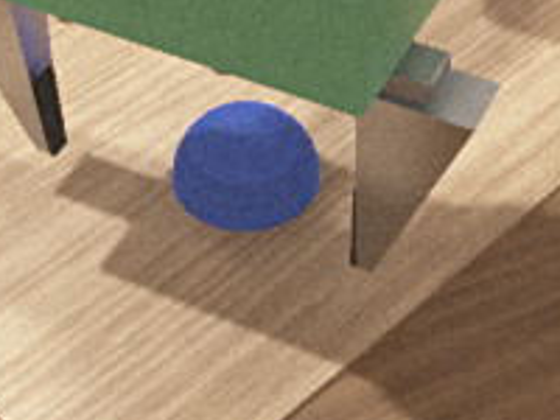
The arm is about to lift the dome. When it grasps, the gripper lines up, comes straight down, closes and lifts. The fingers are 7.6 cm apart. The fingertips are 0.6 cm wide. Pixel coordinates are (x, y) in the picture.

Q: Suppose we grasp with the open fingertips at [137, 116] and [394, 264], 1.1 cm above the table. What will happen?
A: It slips out of the fingers as they lift.
